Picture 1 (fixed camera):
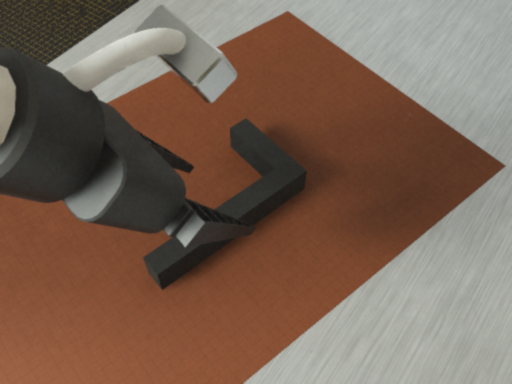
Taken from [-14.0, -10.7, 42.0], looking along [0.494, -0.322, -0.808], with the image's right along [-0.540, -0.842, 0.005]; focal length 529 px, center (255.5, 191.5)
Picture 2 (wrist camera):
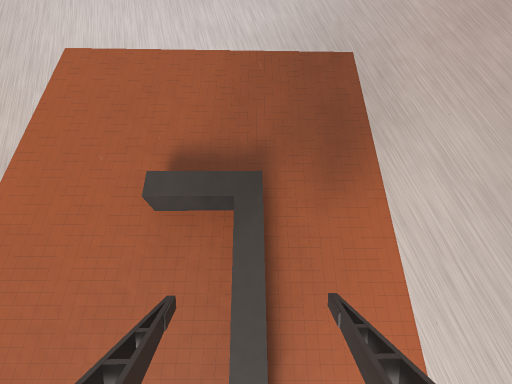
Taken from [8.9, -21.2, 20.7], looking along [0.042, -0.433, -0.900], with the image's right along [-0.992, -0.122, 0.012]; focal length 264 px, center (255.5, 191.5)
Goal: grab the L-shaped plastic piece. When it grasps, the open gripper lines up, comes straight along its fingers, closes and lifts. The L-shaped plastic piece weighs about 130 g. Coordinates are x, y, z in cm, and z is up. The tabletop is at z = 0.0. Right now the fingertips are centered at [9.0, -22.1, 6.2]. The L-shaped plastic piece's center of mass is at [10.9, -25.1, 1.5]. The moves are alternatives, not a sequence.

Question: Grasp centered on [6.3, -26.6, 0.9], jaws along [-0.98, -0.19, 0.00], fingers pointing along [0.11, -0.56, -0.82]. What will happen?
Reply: A finger hits the L-shaped plastic piece on the way in.

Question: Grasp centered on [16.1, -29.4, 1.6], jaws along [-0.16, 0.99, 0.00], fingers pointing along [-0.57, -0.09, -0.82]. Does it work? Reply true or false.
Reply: true

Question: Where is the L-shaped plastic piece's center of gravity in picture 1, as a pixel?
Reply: [239, 199]

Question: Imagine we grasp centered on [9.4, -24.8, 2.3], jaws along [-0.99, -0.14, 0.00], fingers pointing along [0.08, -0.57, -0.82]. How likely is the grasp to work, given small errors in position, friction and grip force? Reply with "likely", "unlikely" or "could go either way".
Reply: likely

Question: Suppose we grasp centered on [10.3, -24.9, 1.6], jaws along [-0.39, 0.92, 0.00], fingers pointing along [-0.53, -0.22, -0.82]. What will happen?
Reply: A finger hits the L-shaped plastic piece on the way in.

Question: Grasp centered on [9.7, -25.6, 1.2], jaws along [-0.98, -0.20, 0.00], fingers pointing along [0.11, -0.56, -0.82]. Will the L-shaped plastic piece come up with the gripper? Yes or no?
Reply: Yes

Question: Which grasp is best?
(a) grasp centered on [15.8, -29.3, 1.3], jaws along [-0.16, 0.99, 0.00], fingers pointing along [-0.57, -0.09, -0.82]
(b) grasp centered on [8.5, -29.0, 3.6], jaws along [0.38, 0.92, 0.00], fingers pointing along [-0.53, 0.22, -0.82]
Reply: (a)

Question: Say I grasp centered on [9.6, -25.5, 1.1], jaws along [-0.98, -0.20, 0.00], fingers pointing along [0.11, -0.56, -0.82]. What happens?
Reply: It's held firmly, and lifts cleanly.

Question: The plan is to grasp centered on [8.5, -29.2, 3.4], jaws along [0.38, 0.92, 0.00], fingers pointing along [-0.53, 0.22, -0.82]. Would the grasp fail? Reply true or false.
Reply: true

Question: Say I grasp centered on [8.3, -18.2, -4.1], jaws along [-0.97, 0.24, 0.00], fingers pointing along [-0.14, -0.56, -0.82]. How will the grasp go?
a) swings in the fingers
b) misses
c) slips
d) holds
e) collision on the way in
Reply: e

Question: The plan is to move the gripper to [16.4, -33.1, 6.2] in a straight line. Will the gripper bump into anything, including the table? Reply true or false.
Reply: false

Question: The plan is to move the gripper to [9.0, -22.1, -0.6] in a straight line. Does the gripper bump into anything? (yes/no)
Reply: yes
